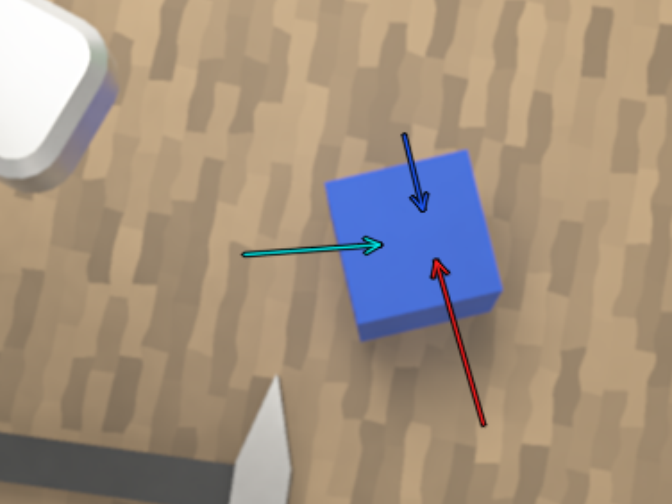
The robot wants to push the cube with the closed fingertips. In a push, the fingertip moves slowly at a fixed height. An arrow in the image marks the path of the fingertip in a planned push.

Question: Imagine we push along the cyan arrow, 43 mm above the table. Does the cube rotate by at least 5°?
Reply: No
